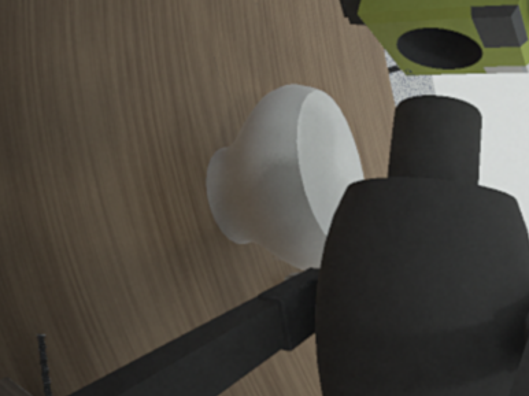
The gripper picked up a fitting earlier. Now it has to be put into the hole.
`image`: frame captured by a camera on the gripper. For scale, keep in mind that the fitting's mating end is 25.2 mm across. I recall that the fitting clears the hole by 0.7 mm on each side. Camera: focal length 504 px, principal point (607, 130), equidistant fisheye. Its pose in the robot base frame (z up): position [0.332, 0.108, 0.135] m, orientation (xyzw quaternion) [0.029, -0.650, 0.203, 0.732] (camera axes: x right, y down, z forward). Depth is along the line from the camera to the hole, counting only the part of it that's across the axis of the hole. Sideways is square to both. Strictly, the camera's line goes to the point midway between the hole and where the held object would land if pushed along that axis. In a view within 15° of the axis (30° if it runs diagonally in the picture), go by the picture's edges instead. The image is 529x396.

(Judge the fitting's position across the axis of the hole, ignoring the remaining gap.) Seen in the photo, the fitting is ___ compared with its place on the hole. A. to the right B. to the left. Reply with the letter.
A
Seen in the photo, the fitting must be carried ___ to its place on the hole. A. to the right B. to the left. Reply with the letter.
B
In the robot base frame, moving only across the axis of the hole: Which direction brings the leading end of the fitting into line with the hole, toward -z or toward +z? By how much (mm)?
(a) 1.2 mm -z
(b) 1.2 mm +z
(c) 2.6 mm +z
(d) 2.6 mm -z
d
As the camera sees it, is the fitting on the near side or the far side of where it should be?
the near side
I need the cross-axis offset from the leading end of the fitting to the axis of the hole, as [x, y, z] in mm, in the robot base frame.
[-1.1, -0.7, -2.6]
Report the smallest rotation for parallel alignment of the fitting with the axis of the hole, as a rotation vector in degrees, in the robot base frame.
[-1, 0, 0]
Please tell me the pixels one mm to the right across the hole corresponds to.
3.3
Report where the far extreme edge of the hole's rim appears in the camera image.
(436, 69)
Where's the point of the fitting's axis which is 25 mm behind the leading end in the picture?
(431, 199)
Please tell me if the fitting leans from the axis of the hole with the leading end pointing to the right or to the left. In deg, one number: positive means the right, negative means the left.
-1
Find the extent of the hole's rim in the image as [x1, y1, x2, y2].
[396, 27, 482, 69]
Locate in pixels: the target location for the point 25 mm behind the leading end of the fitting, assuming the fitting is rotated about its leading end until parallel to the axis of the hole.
(430, 199)
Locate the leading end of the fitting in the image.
(438, 111)
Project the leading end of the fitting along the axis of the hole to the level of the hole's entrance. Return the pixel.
(447, 48)
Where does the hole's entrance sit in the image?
(439, 50)
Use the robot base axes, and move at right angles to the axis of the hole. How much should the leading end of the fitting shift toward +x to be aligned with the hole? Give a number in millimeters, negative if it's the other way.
-1.1
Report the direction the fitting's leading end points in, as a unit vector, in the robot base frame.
[0.00, -0.97, 0.24]
